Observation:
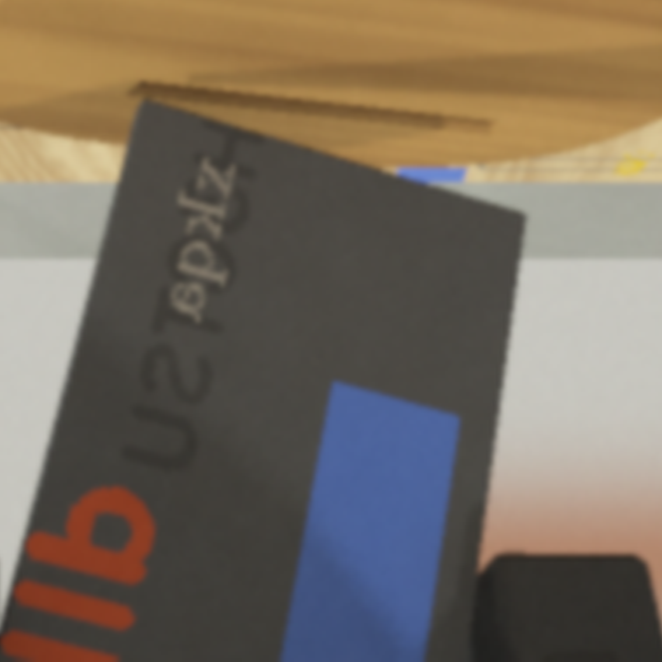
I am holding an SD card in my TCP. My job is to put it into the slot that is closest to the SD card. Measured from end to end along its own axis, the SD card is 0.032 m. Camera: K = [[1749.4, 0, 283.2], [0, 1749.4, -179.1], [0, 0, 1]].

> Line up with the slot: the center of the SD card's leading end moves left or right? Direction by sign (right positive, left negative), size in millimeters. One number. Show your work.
Leading end at x=333, y=160, slot at x=327, y=109
Gap along the axis ≈ 4.0 mm
Pushed straight in, it lands at x=332, y=94
Its miss has a component of 5.9 px right
Scale that way ≈ 16.43 px/mm
Offset = 5.9 / 16.43 = 0.4 mm
Final answer: -0.4

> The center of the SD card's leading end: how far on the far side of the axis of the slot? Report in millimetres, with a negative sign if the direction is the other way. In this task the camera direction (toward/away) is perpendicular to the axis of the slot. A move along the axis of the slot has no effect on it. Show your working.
Leading end at x=333, y=160, slot at x=327, y=109
Gap along the axis ≈ 4.0 mm
Pushed straight in, it lands at x=332, y=94
Its miss has a component of 15.0 px closer to the camera
Scale that way ≈ 4.22 px/mm
Offset = 15.0 / 4.22 = 3.6 mm
Final answer: -3.6

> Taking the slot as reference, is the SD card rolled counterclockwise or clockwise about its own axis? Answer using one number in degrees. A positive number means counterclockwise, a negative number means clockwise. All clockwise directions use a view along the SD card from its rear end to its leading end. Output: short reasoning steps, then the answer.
Across its leading end, its midline runs from x=140, y=101 to x=520, y=216
Matched to the slot, that would run from x=147, y=93 to x=509, y=222
So it's rolled about 8° counterclockwise
Final answer: 8

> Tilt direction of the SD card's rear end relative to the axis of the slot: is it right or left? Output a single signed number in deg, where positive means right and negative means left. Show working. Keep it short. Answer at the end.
Leading end at x=333, y=160
20 mm back along its center line: x=263, y=511
If it were straight, that would be at x=336, y=524
The difference has a component of 72.2 px left
At about 18.57 px/mm, that's 72.2 / 18.57 = 3.9 mm
Its rear end leans asin(3.9 / 20) = 11° that way, so its leading end points right
Final answer: -11

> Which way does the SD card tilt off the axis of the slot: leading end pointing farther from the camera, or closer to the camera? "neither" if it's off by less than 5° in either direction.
Farther

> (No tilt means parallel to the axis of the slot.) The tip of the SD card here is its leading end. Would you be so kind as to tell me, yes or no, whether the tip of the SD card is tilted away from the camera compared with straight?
Yes

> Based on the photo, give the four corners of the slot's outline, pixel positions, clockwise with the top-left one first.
x=133, y=93, x=147, y=83, x=508, y=124, x=490, y=133

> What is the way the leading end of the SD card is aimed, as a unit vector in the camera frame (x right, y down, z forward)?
[0.20, -0.84, 0.51]
